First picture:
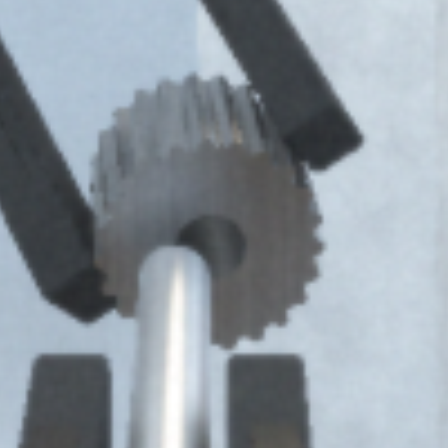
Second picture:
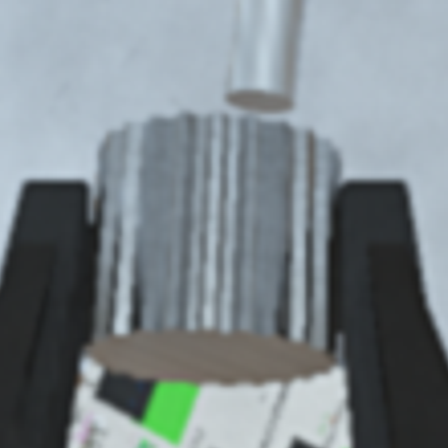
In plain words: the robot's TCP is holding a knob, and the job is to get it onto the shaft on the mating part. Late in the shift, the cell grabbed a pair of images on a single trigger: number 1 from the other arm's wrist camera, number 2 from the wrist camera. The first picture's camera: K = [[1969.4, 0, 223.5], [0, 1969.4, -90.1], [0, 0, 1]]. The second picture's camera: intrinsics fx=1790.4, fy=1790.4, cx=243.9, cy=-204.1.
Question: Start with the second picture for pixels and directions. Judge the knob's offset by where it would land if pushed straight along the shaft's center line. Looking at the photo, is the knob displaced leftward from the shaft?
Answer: Yes

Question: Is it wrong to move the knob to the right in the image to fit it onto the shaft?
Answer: No

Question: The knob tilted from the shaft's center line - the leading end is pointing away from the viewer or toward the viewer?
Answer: Away

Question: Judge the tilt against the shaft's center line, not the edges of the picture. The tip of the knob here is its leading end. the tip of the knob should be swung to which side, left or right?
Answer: right

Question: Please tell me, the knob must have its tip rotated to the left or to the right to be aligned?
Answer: To the right.
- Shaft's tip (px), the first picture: [174, 277]
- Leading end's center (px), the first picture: [210, 248]
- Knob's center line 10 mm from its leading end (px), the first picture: [202, 206]
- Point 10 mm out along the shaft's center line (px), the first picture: [176, 232]
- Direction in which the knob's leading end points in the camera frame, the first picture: [0.09, 0.27, -0.96]
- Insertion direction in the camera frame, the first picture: [0.01, 0.28, -0.96]
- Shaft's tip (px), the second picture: [260, 101]
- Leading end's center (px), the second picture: [220, 154]
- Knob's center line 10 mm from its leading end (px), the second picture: [215, 259]
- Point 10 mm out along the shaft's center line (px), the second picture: [248, 205]
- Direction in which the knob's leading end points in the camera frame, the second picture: [0.04, -0.87, 0.50]
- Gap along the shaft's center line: 5.1 mm
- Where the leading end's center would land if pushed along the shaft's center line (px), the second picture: [226, 102]
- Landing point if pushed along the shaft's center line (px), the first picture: [210, 271]

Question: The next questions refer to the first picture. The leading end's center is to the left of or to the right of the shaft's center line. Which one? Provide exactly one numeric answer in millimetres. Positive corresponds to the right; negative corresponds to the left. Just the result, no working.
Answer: +3.4

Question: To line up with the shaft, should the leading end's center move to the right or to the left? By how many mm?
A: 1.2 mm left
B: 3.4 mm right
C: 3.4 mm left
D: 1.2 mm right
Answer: C
